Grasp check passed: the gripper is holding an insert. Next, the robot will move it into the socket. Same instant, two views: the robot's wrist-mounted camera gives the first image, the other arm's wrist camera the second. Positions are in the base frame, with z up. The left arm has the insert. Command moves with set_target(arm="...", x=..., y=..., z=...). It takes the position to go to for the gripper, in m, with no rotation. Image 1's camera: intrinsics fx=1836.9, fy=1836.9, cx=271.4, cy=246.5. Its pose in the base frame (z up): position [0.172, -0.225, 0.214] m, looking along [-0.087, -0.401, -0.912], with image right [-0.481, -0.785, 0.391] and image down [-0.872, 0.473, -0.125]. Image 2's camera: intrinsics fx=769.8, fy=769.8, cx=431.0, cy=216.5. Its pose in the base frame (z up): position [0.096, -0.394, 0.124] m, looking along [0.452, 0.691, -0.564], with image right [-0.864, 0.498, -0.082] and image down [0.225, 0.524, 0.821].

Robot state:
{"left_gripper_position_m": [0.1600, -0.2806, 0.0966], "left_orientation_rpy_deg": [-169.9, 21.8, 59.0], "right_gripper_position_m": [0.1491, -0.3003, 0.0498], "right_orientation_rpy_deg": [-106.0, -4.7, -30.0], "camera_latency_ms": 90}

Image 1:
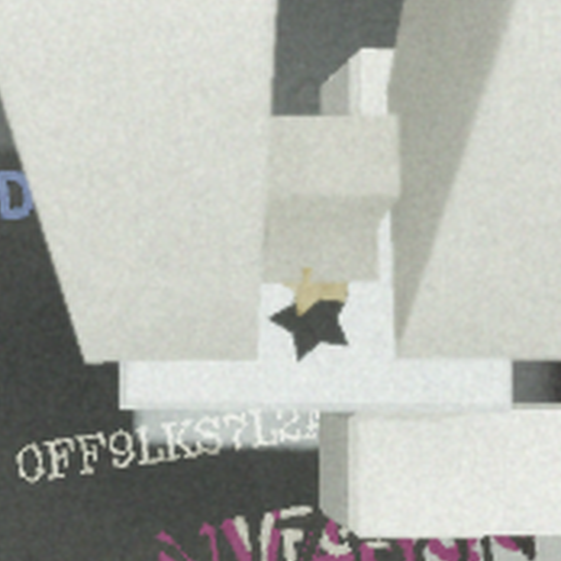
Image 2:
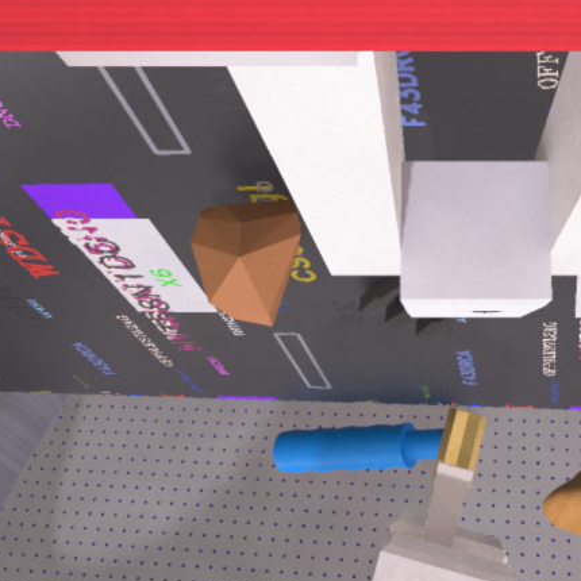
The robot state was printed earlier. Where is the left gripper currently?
[0.1600, -0.2806, 0.0966]

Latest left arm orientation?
[-169.9, 21.8, 59.0]

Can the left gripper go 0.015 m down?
set_target(arm="left", x=0.1600, y=-0.2806, z=0.0816)
